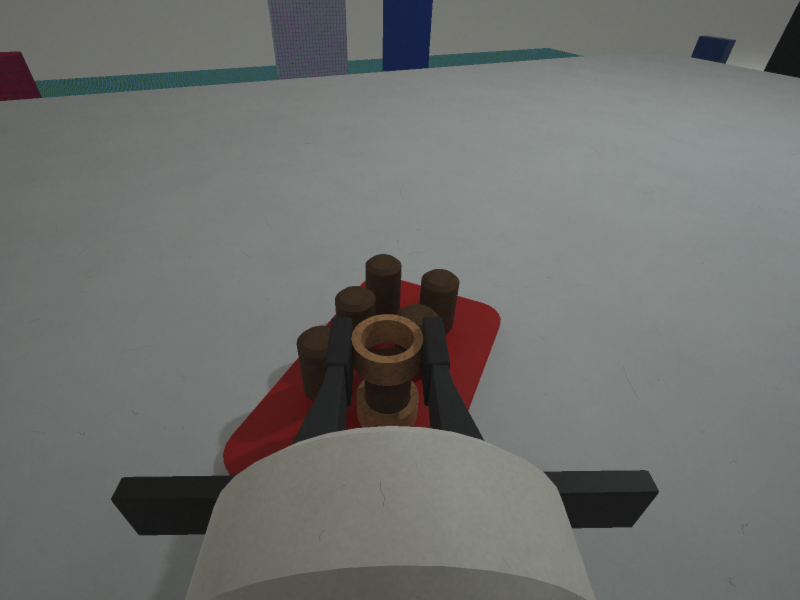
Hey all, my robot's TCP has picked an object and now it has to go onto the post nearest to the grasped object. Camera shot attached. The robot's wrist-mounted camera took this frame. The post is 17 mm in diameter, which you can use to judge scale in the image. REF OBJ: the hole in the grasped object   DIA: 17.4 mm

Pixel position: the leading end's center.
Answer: (387, 360)
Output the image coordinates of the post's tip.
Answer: (388, 361)
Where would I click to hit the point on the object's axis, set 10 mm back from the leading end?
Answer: (387, 339)
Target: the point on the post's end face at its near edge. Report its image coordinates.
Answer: (388, 375)
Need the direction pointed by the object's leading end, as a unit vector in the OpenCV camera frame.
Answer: [-0.01, 0.78, 0.62]
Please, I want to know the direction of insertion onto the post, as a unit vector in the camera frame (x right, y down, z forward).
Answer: [-0.03, 0.77, 0.63]
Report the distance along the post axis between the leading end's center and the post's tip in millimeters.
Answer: 2.0 mm
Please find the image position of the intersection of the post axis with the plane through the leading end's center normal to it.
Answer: (388, 357)
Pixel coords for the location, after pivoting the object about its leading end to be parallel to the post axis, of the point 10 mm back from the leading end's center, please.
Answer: (387, 339)
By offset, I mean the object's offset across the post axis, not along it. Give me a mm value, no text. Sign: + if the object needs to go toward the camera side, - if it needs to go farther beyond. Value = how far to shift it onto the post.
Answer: -1.4
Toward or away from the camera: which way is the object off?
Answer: Toward the camera
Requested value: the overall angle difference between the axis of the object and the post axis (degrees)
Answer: 1.3
